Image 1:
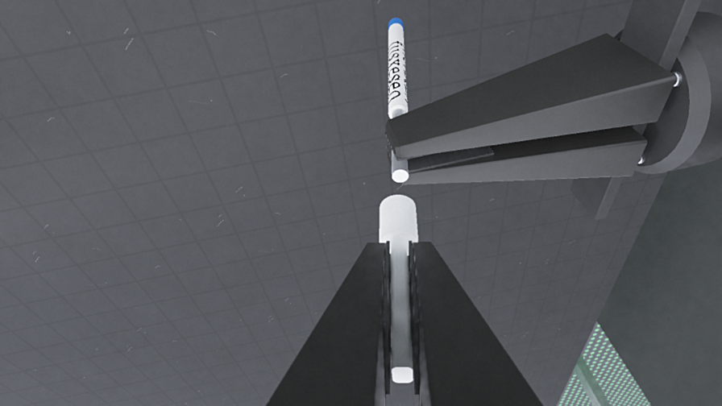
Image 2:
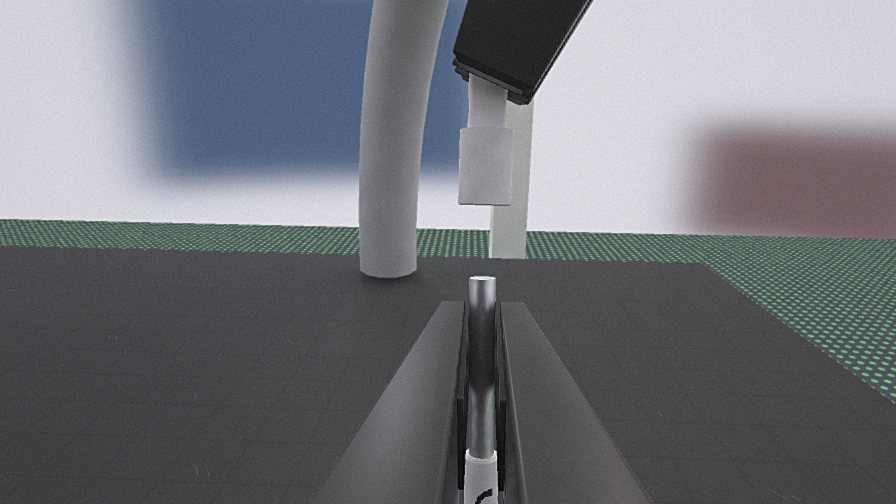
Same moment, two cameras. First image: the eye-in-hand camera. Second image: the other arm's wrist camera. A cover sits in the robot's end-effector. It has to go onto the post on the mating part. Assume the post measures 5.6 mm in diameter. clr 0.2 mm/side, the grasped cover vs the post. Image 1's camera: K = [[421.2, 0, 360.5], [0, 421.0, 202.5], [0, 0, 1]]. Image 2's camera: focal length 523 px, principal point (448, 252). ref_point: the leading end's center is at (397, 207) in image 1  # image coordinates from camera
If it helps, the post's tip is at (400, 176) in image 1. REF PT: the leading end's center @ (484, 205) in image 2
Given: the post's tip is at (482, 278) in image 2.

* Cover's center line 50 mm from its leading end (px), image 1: (401, 351)
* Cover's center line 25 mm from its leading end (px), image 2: (488, 87)
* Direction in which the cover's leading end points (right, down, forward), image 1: [0.04, -0.68, 0.73]
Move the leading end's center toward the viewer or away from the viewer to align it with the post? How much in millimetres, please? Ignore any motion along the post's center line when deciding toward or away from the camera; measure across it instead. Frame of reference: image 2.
Toward, 1.1 mm
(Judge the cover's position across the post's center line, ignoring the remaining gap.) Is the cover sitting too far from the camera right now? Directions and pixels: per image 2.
Yes
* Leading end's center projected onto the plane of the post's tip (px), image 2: (483, 277)
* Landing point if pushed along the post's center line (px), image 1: (397, 175)
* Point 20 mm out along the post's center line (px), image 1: (401, 217)
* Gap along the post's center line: 15.8 mm
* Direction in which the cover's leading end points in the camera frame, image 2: [-0.03, 1.00, 0.09]
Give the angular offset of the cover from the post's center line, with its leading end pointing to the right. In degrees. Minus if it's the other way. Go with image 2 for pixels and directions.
-1
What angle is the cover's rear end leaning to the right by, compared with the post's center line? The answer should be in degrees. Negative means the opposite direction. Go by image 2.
+1
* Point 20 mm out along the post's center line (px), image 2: (483, 185)
